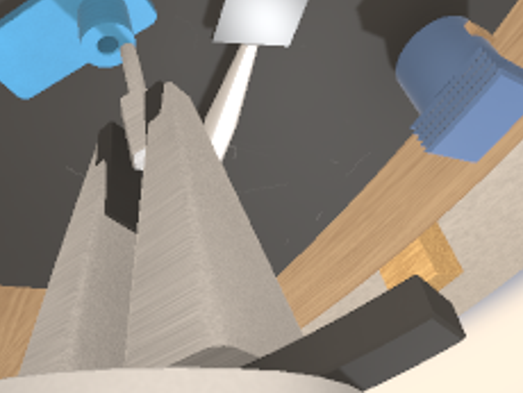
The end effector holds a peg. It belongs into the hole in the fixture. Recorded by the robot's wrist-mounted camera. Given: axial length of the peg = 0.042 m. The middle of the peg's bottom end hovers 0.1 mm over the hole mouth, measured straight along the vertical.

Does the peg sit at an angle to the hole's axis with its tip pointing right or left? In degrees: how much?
Left, 1 degree
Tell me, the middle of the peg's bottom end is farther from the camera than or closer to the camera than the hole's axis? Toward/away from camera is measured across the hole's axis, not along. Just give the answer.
Farther
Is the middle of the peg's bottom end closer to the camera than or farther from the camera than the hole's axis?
Farther
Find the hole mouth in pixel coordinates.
(107, 45)
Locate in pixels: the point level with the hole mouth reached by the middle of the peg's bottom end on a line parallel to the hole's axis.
(127, 49)
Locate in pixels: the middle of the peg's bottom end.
(127, 49)
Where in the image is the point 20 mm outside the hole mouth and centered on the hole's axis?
(115, 92)
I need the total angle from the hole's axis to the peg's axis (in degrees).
1 degree
